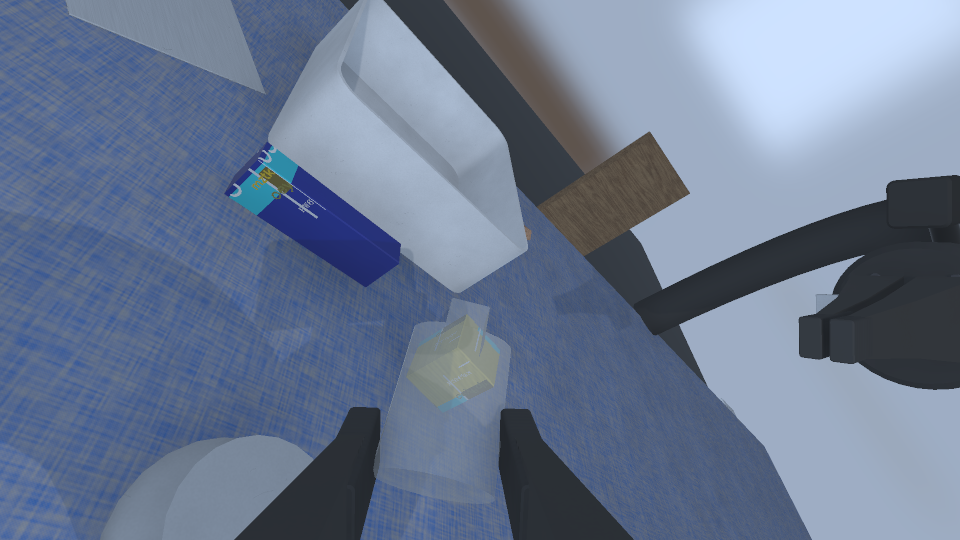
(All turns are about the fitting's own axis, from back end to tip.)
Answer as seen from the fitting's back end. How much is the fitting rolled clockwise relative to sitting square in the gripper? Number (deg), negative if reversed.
+8
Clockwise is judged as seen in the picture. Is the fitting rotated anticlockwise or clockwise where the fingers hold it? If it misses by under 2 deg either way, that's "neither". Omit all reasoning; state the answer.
clockwise
